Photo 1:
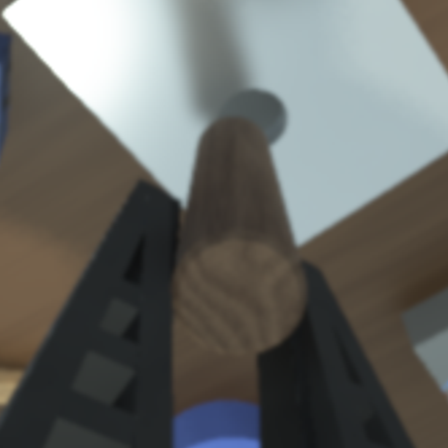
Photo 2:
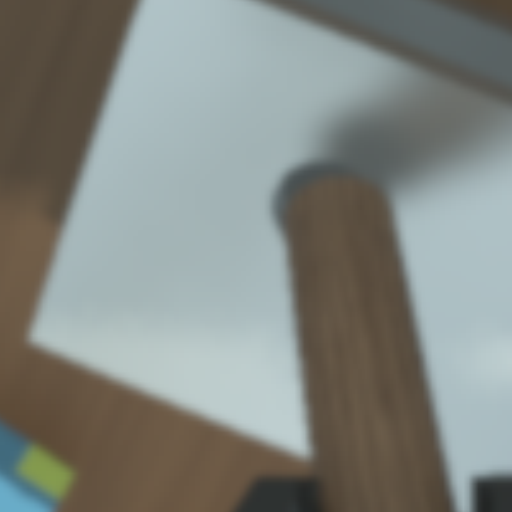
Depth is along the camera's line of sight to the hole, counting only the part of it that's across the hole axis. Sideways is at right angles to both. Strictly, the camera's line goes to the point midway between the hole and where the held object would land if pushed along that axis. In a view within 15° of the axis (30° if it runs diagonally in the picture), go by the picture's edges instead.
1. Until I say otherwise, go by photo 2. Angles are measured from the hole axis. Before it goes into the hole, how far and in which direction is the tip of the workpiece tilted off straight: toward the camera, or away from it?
7.4° toward the camera
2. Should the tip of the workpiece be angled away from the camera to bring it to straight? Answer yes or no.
yes
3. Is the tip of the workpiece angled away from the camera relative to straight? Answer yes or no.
no
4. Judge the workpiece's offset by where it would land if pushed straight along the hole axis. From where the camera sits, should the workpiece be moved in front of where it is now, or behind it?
behind
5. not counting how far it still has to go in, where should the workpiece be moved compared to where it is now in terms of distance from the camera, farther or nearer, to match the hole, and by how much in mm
farther, 4.1 mm
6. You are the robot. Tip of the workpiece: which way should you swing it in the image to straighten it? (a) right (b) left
a
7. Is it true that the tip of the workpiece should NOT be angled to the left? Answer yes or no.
yes
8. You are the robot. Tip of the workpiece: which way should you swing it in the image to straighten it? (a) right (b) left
a
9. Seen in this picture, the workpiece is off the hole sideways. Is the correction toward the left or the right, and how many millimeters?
Toward the left, 1.7 mm
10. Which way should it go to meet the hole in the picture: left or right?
Left
